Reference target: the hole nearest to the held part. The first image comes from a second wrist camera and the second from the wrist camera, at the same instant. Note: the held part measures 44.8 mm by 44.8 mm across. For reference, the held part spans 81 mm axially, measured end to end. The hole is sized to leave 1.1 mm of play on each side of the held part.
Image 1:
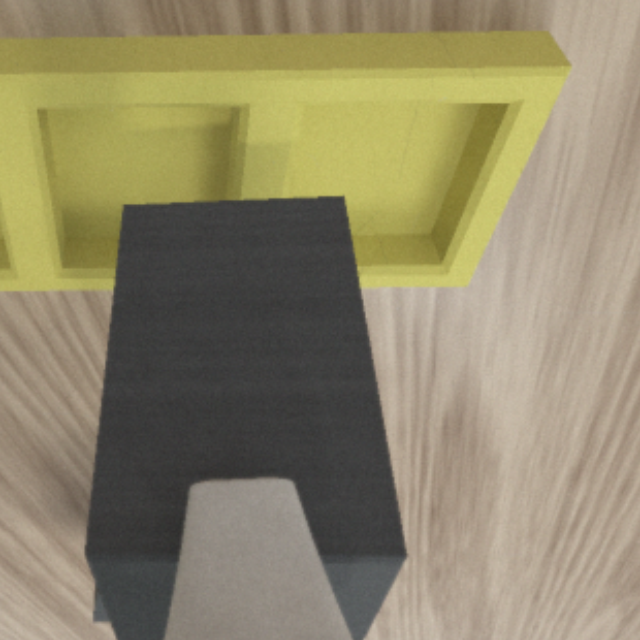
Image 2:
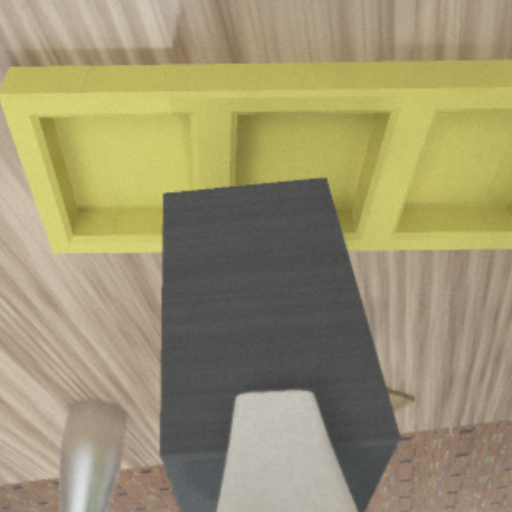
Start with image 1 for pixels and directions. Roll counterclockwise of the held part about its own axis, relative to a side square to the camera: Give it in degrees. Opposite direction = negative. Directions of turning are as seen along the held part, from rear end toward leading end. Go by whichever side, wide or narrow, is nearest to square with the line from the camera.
-1.7

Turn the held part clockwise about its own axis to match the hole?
Yes

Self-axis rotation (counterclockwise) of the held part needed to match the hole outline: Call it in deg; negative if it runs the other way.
-3.9

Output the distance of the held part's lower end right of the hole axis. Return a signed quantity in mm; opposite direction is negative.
21
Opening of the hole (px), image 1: (141, 201)
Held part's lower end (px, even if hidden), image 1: (230, 281)
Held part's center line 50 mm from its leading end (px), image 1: (235, 462)
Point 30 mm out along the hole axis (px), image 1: (139, 281)
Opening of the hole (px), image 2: (303, 183)
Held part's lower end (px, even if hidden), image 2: (245, 245)
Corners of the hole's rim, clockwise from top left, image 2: (237, 118), (391, 116), (357, 236), (233, 237)
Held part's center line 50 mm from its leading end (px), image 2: (262, 379)
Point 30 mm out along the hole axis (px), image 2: (313, 244)
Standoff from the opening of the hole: 30 mm
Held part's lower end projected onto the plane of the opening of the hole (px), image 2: (242, 184)
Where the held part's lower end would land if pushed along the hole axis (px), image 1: (223, 200)

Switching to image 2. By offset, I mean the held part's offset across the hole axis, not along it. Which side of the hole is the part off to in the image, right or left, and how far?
Left, 21 mm
